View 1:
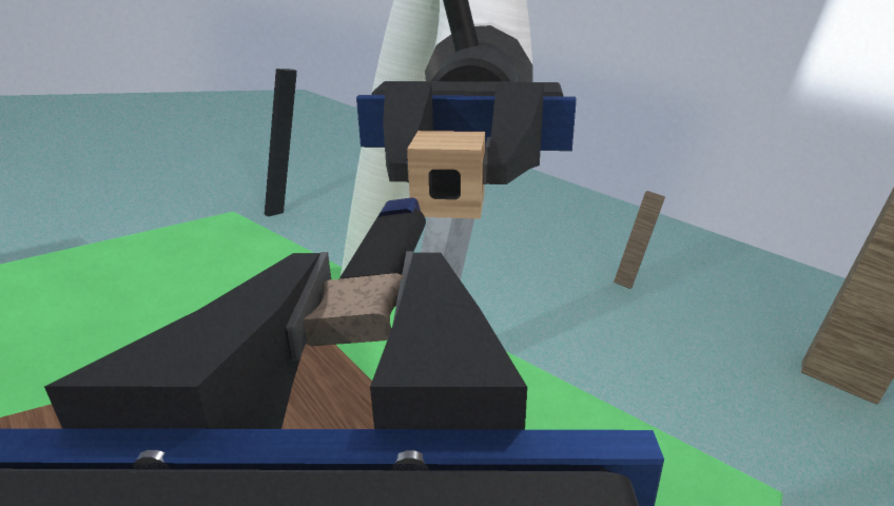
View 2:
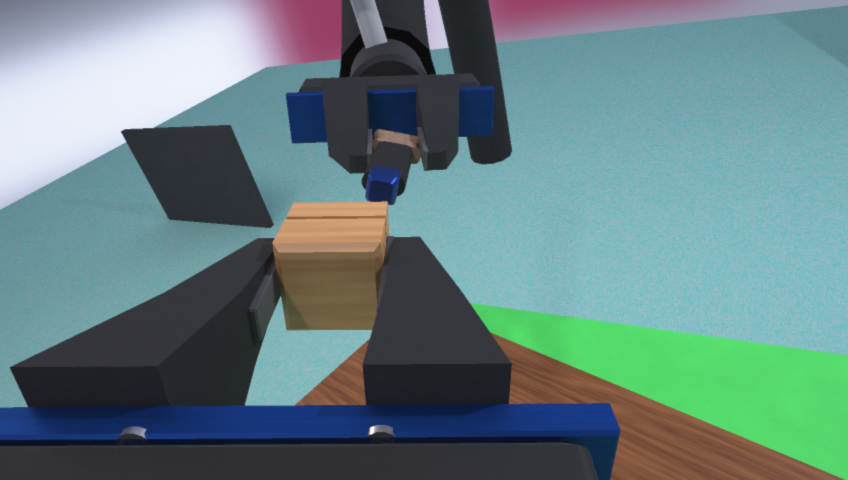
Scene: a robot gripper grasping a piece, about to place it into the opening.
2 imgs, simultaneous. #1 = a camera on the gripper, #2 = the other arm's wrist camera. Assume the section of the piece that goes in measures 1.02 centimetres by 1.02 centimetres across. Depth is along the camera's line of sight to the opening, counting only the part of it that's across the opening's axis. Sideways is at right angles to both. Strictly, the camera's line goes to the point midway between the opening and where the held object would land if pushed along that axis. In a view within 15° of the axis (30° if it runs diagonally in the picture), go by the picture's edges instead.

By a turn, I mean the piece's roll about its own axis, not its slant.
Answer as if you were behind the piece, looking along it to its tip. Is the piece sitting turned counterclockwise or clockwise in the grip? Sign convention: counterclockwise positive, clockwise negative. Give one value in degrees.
11
